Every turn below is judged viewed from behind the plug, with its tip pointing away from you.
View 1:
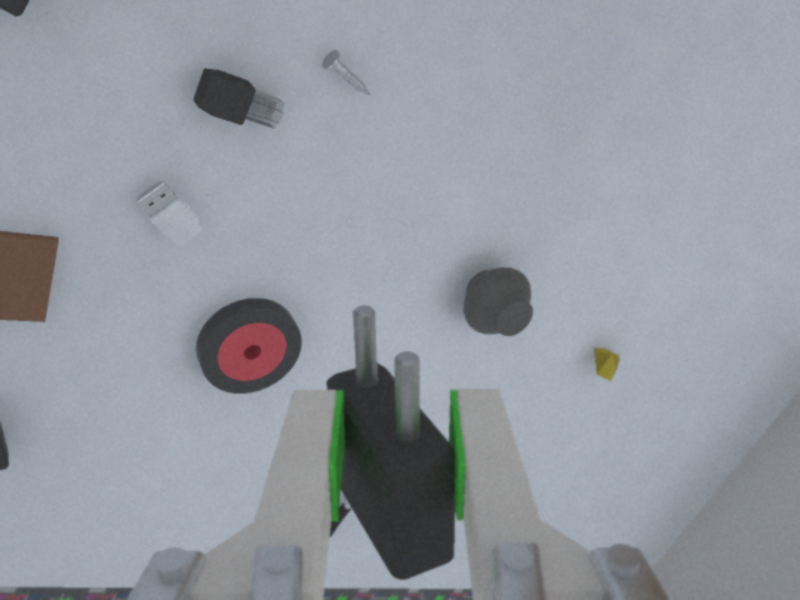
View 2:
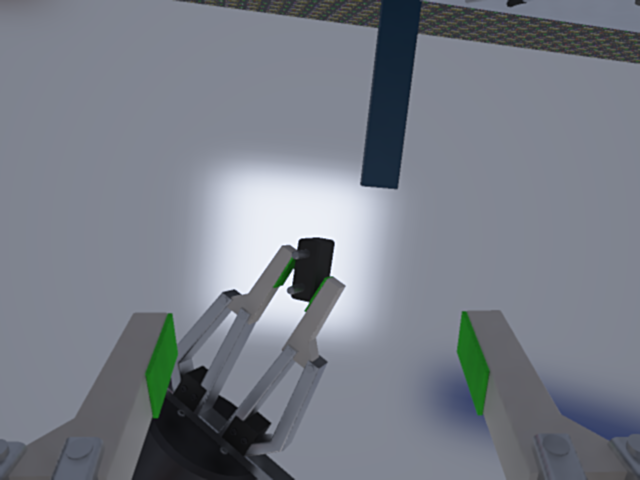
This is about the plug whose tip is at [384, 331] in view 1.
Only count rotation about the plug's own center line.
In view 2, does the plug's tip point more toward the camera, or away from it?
Toward
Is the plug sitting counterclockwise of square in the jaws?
No
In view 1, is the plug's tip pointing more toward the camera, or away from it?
Toward
